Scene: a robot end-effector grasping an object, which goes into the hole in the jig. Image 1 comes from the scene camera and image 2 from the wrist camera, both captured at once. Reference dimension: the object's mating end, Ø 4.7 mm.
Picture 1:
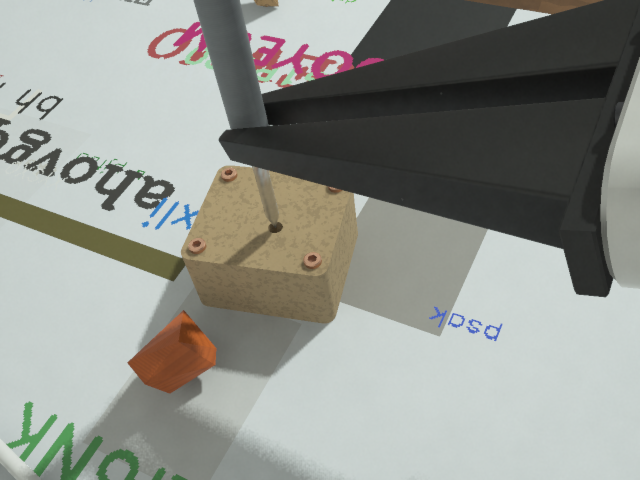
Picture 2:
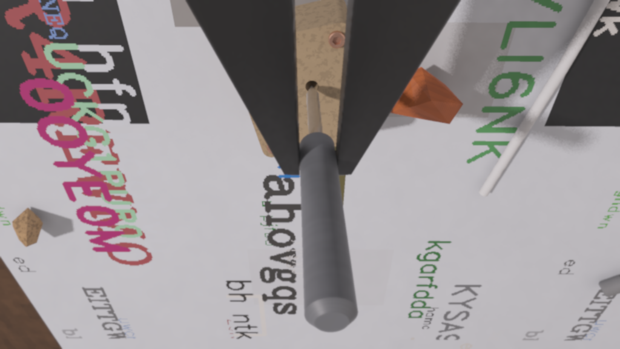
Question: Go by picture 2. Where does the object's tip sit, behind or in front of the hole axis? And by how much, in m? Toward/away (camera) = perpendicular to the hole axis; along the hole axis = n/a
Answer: 0.0001 m in front

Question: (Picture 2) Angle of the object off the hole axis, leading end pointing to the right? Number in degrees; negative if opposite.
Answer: -2.1

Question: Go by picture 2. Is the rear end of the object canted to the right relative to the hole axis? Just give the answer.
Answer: Yes

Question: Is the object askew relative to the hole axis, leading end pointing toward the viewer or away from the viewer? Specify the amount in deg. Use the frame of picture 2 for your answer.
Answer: 1.1 deg away

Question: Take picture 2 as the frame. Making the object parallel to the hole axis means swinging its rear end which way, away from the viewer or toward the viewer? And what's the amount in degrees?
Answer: 1.1 deg away

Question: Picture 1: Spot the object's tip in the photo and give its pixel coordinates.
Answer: (275, 226)

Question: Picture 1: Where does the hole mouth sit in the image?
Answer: (275, 227)

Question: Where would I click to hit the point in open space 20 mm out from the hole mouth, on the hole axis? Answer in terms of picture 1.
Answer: (265, 187)

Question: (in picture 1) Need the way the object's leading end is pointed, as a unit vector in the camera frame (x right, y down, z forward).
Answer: [0.11, 0.60, 0.79]

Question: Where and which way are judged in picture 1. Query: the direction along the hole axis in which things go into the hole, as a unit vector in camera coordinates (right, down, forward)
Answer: [0.11, 0.64, 0.76]

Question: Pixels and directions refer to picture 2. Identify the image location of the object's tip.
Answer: (311, 86)

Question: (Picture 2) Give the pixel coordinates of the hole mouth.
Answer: (312, 86)

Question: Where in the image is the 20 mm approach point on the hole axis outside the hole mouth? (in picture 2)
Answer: (312, 114)

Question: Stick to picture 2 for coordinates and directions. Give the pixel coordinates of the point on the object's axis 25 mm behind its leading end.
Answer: (314, 120)

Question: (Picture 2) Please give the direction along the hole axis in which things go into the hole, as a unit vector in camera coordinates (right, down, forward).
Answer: [0.00, -0.63, 0.77]

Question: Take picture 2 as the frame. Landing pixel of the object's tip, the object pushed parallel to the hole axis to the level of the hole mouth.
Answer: (311, 86)

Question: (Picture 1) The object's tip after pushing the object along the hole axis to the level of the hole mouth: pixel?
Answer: (275, 227)

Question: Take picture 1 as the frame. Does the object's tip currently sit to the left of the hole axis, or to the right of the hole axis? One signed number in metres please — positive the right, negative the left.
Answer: +0.0001
